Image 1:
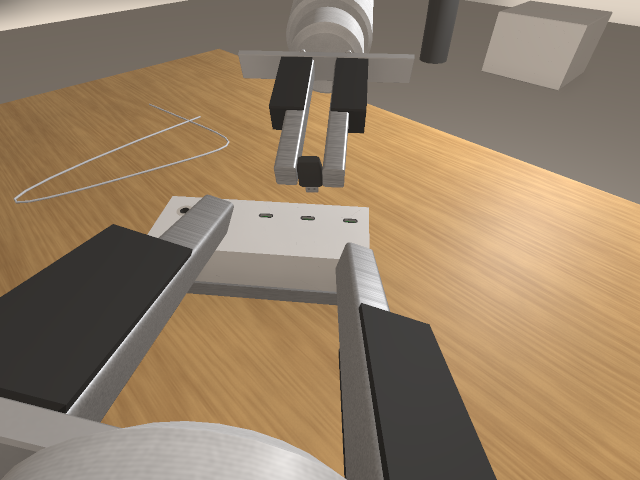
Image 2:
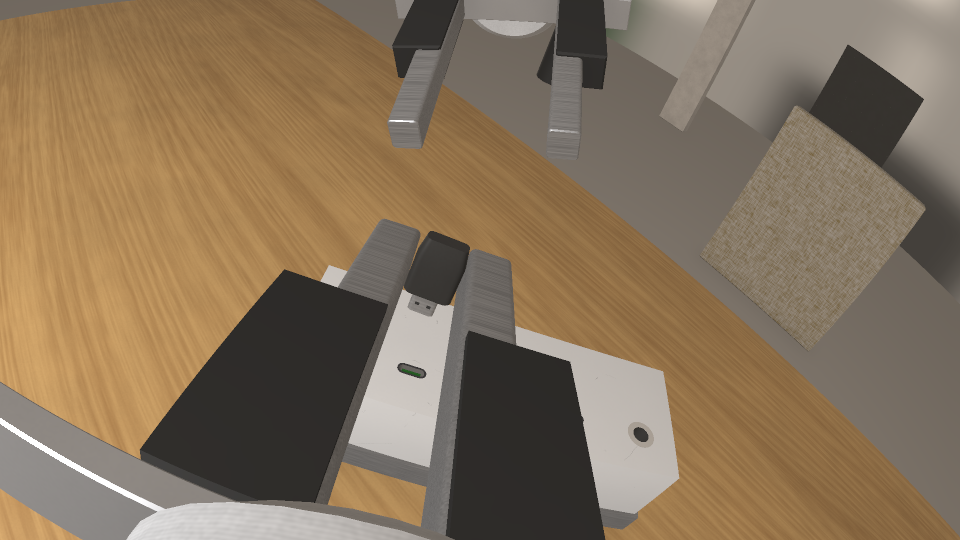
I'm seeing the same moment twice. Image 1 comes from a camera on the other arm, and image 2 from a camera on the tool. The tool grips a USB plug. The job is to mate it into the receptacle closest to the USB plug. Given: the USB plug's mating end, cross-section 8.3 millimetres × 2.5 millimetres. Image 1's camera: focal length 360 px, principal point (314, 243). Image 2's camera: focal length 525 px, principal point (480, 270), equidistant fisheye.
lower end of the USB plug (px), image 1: (312, 191)
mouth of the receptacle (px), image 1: (307, 218)
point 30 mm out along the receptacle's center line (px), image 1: (306, 181)
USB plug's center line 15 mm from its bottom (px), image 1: (310, 173)
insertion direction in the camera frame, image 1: [0.01, 0.72, 0.69]
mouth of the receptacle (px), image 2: (411, 370)
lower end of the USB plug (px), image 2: (419, 311)
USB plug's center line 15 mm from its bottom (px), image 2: (436, 272)
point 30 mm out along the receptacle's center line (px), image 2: (433, 311)
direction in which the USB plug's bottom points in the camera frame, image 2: [-0.38, 0.80, 0.46]
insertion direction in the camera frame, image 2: [-0.31, 0.73, 0.61]
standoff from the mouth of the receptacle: 25.1 mm
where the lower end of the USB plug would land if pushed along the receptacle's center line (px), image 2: (402, 360)
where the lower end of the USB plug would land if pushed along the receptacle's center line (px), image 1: (312, 221)
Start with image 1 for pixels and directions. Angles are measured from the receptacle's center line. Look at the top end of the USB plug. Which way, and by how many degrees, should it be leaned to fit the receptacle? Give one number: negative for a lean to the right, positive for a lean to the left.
-4°
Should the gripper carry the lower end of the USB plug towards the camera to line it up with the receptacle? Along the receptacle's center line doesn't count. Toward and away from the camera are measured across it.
no
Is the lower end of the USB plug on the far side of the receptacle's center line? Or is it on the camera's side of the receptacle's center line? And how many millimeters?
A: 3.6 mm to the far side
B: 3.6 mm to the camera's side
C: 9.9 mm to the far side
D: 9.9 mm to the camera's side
B
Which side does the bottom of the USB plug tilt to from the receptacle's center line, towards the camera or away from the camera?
away
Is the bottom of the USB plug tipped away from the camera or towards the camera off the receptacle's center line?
away
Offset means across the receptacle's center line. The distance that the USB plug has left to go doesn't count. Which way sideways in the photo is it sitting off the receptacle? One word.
right
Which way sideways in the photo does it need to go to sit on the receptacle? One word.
left
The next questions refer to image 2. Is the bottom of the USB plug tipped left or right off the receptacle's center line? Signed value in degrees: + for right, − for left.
-3
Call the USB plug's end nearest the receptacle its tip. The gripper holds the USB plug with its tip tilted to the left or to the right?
The tip is tilted to the left.
